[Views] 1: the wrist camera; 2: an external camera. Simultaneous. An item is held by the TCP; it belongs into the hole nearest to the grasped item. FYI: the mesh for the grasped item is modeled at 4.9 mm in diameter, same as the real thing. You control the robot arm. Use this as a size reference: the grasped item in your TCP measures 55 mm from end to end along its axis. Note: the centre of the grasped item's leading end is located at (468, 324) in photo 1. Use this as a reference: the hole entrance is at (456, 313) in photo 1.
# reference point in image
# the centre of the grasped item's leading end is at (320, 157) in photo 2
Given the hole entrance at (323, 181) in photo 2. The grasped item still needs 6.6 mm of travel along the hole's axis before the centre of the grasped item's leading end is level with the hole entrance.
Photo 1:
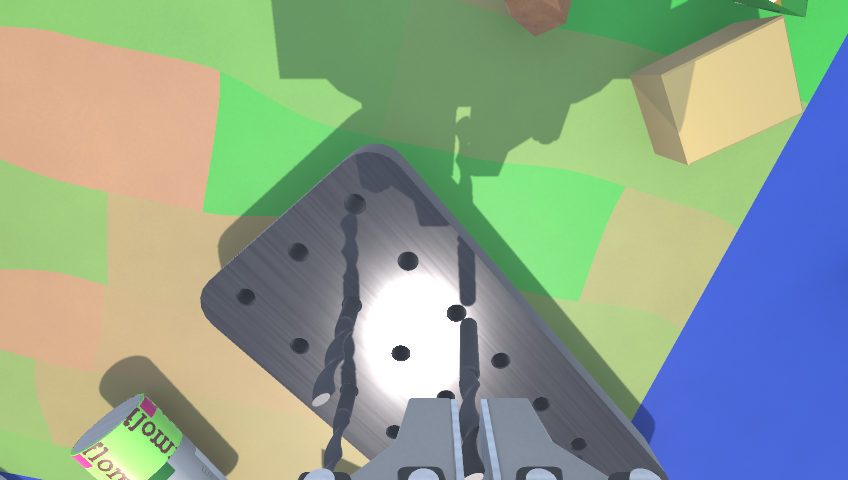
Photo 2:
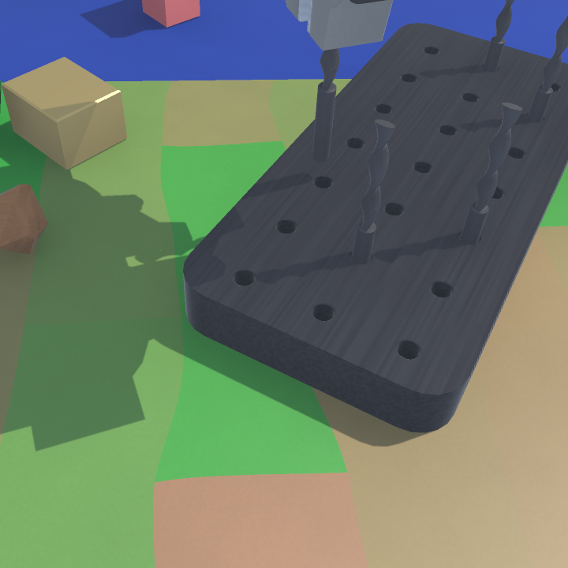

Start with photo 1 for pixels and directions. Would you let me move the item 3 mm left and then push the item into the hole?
Not yet. Tilt the item's back end 4 deg right and 3 deg farther from the camera, pivoting on its leading end. Then make that move, and guide it straight in.
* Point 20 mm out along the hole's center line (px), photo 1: (461, 351)
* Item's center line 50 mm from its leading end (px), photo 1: (471, 456)
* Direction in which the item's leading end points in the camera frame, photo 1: [0.08, -0.30, 0.95]
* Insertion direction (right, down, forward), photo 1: [0.00, -0.35, 0.94]
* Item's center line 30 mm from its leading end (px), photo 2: (328, 69)
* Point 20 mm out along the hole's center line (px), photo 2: (329, 124)
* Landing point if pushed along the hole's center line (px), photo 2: (318, 175)
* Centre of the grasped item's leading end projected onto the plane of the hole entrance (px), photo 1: (466, 313)
